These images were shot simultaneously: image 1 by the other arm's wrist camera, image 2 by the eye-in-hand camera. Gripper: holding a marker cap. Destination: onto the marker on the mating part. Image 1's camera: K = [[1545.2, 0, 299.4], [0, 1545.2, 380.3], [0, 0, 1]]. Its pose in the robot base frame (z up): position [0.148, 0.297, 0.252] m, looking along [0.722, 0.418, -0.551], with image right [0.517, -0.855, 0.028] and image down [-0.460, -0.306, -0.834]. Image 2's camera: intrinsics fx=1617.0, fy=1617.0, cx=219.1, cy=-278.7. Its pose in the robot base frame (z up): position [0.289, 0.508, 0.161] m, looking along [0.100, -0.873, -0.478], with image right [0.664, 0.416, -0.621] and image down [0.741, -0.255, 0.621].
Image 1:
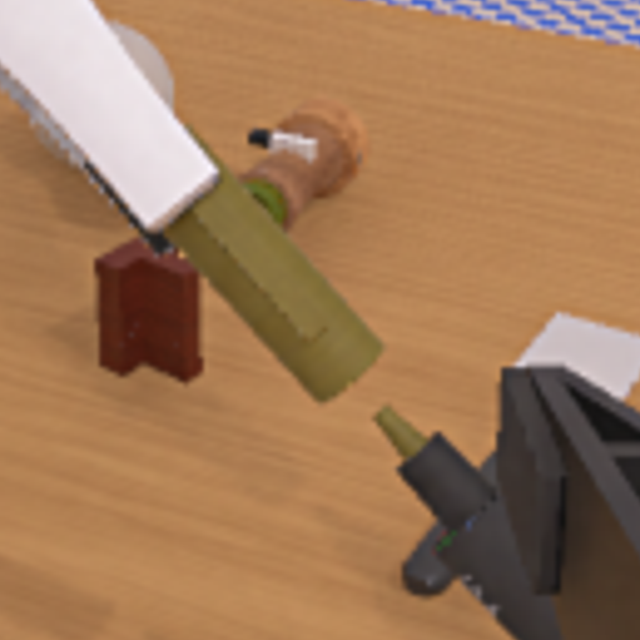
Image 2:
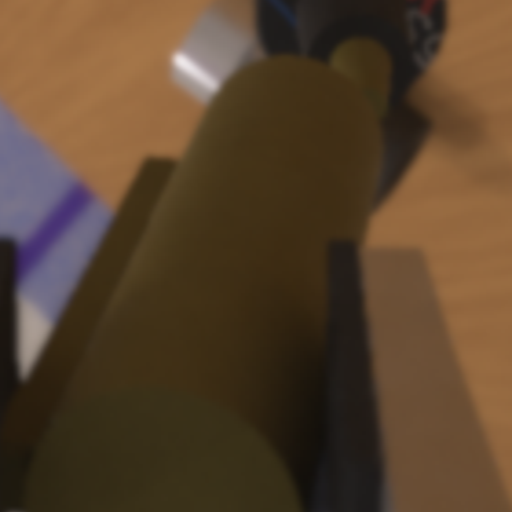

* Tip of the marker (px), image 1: (379, 410)
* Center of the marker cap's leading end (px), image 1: (351, 375)
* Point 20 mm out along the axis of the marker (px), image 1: (295, 320)
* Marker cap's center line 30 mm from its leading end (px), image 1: (225, 233)
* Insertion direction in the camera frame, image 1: [0.68, 0.73, -0.02]
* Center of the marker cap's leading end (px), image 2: (291, 141)
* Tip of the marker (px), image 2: (367, 106)
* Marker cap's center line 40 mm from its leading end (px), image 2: (187, 443)
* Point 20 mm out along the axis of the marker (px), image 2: (387, 217)
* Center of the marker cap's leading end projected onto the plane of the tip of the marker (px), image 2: (289, 105)
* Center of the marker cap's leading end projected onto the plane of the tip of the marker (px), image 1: (382, 408)
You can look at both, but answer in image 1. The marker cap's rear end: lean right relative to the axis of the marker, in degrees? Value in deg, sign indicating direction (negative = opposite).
1
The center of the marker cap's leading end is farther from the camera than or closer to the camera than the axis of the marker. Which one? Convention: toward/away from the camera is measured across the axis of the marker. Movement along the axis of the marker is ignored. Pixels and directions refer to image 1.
Closer
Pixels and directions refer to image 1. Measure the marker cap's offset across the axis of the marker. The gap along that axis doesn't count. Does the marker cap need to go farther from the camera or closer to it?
Farther from the camera, by 6.3 mm.
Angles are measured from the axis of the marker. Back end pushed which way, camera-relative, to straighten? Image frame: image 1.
Away from the camera.
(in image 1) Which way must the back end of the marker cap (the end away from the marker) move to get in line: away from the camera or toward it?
Away from the camera
